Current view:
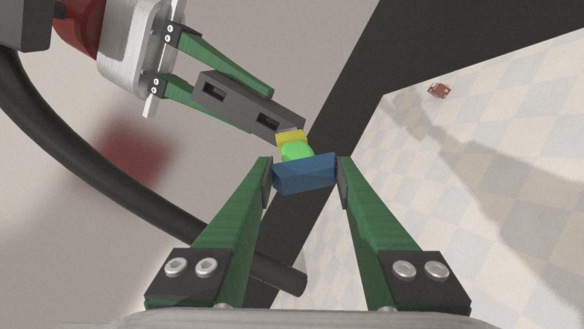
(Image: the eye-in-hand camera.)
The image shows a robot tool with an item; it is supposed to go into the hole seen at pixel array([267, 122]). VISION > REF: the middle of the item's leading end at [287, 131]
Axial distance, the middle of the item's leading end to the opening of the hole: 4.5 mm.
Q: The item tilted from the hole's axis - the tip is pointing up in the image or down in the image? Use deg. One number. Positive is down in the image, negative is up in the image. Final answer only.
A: -9

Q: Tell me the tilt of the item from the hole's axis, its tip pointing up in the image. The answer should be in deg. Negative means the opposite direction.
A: 9

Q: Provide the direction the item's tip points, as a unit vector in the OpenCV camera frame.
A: [-0.19, -0.49, 0.85]

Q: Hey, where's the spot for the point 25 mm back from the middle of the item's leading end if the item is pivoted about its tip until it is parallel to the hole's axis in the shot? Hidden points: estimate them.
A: [282, 141]

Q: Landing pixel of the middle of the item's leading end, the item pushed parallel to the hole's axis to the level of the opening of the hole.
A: [288, 129]

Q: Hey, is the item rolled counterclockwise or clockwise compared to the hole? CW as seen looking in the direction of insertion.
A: Counterclockwise

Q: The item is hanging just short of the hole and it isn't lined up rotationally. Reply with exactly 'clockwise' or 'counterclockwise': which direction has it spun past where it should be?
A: counterclockwise

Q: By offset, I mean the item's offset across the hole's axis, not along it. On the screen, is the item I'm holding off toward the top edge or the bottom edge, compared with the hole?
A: bottom

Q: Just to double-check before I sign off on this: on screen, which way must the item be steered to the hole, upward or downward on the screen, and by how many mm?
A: Upward, 6 mm

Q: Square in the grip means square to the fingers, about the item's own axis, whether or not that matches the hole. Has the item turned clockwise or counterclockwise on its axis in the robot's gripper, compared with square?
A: Counterclockwise

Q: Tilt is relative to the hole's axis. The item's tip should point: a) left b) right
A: b

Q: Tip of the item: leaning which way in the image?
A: Left
